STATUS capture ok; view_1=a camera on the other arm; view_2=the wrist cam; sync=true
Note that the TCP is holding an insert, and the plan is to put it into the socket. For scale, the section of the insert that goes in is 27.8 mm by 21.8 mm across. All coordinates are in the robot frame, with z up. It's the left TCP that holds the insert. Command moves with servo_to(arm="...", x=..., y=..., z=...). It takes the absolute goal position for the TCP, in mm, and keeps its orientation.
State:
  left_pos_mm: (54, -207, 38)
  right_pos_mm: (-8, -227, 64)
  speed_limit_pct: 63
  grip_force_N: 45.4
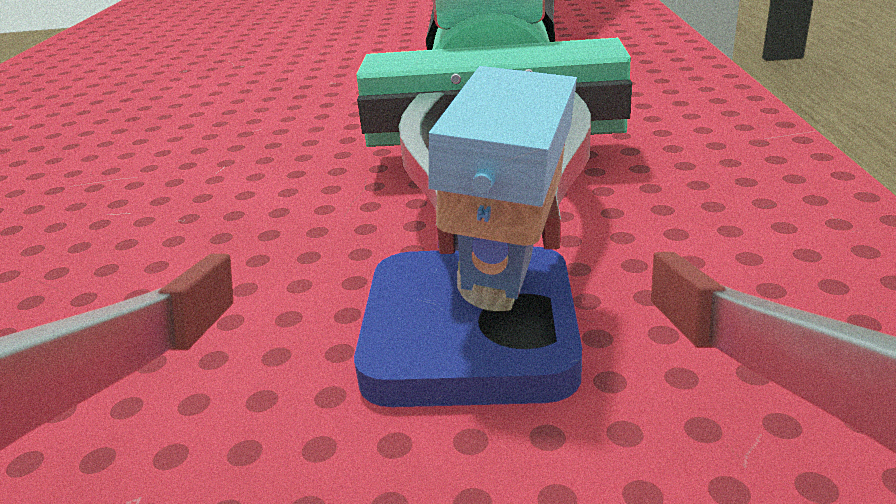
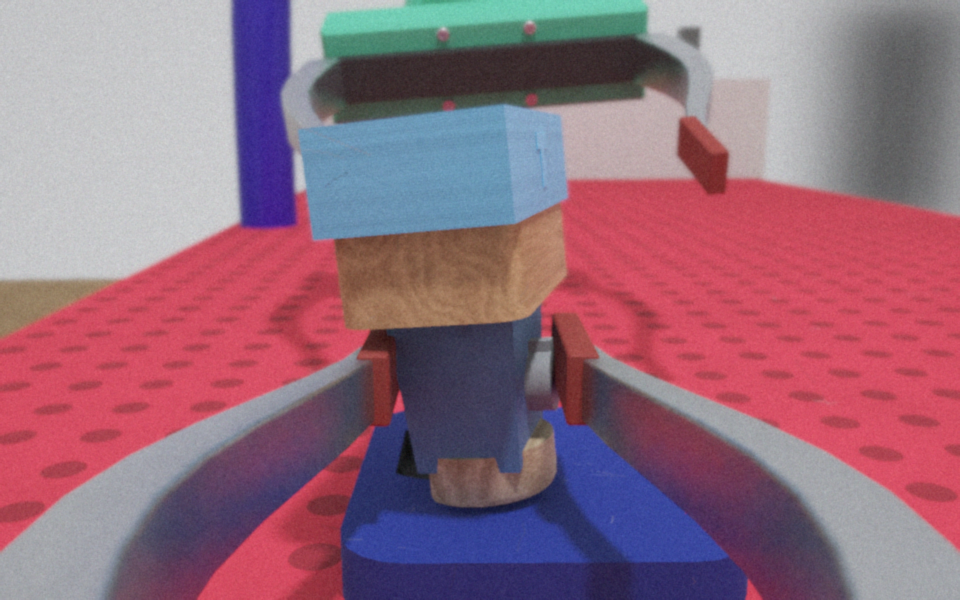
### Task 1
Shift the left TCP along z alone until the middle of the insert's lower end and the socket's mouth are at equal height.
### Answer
servo_to(arm="left", x=54, y=-207, z=37)
